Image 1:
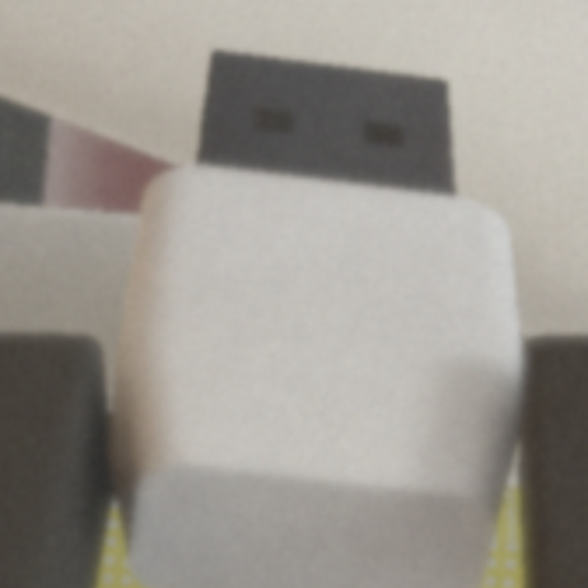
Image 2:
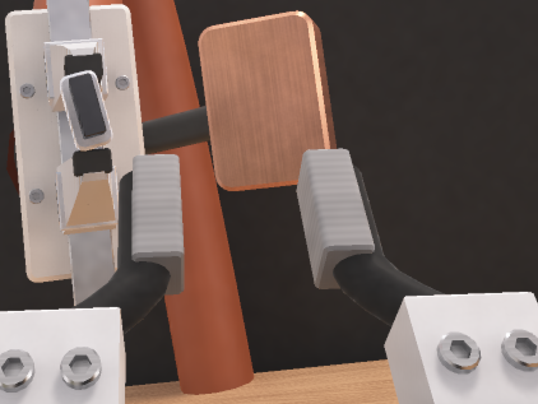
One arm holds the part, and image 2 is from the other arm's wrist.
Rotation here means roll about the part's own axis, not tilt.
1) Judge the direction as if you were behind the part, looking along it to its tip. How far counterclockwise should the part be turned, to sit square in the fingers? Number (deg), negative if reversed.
10
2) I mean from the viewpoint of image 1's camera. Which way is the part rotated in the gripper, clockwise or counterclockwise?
clockwise
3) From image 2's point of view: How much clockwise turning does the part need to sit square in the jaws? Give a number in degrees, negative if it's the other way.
10
